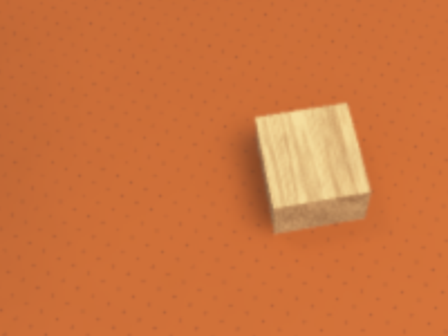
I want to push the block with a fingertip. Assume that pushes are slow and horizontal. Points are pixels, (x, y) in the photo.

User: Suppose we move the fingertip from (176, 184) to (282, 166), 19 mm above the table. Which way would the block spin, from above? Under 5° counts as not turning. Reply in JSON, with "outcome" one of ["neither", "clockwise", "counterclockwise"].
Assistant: {"outcome": "neither"}

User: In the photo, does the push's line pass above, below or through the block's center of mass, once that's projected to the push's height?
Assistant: Through it

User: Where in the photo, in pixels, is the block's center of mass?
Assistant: (310, 168)

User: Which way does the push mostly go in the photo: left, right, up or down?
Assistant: right
